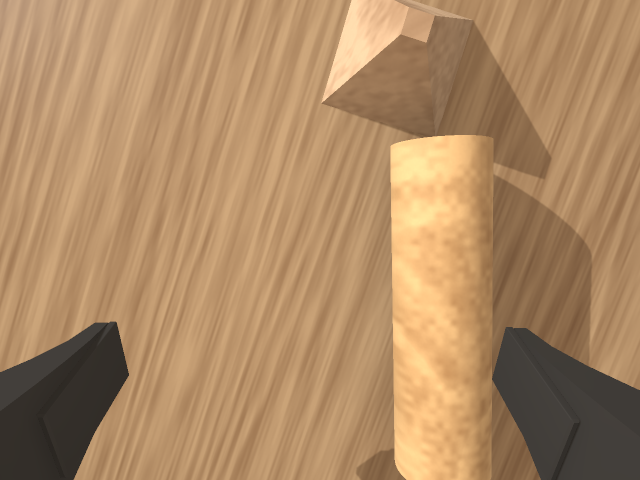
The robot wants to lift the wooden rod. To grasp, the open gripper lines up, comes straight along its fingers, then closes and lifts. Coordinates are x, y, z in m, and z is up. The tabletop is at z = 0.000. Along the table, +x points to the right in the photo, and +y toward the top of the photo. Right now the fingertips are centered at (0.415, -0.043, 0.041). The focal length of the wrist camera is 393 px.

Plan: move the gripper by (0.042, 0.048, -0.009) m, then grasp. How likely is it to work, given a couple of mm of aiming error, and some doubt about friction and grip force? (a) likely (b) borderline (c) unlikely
c

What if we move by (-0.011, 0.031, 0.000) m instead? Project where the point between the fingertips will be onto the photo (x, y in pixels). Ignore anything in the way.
(268, 230)

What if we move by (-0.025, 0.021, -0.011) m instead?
(221, 265)
